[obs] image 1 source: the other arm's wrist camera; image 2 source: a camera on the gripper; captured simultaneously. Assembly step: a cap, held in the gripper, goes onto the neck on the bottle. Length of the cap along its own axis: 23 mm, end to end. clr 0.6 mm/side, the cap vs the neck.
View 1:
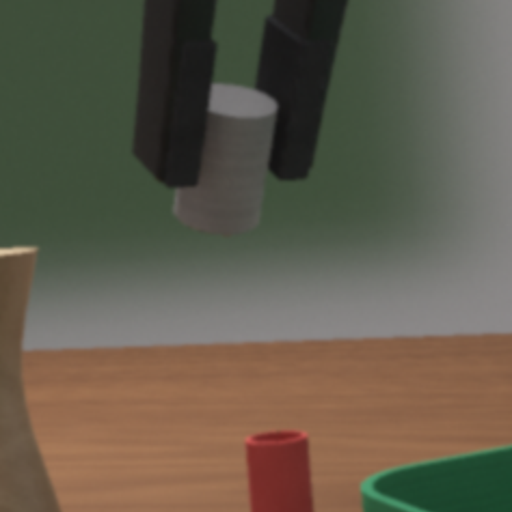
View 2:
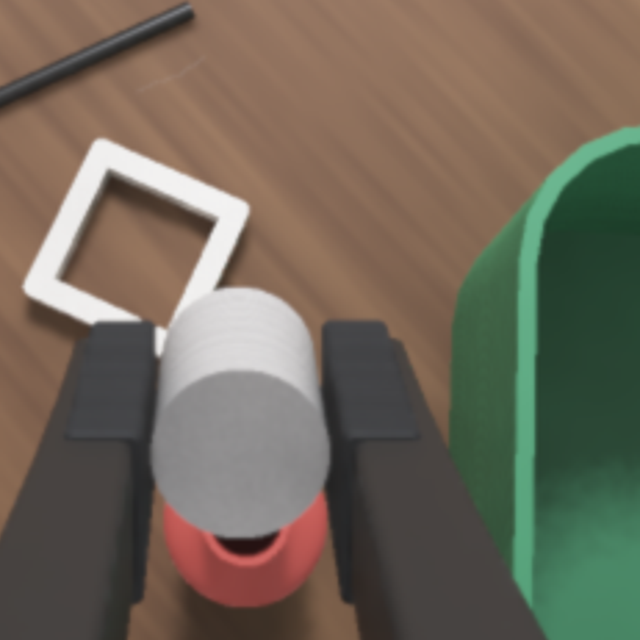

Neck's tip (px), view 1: (276, 436)
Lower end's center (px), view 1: (216, 216)
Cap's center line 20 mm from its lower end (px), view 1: (231, 115)
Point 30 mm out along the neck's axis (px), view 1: (263, 267)
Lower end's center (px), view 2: (237, 360)
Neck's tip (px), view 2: (245, 519)
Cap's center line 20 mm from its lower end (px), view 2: (239, 440)
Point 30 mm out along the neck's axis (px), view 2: (246, 518)
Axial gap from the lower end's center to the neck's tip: 39.1 mm
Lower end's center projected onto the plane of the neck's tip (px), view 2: (238, 392)
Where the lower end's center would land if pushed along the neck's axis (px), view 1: (233, 426)

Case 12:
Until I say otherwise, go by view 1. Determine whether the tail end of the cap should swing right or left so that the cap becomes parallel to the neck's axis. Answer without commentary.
Left

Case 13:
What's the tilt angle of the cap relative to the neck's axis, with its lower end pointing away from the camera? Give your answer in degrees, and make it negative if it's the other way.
24

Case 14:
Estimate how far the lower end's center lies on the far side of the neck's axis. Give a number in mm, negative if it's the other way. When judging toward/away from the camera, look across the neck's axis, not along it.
13.5

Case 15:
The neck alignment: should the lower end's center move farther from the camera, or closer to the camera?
Closer

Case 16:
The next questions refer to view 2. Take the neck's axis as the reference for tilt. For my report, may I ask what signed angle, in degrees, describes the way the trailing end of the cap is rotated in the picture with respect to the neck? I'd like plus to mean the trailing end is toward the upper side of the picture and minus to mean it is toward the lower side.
-26°

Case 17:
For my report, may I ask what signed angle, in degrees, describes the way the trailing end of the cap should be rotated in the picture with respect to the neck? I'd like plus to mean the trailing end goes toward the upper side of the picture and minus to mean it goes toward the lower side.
+26°

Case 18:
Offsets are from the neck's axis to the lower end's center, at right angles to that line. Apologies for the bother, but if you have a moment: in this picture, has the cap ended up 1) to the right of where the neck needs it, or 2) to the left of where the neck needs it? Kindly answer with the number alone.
2

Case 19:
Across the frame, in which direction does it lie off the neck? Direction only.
left
